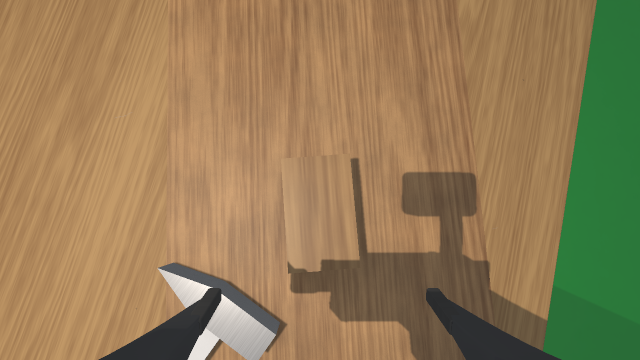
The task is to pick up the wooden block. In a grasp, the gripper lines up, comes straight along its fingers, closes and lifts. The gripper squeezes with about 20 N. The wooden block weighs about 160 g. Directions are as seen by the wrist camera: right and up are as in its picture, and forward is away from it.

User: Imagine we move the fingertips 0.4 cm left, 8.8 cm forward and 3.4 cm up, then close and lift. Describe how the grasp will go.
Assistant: The fingers miss it, and close on air.

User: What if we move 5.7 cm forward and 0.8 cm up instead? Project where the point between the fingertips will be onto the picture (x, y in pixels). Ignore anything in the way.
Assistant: (323, 251)

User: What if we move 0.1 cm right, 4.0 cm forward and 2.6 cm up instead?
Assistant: (325, 230)

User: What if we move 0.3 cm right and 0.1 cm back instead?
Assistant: (330, 295)
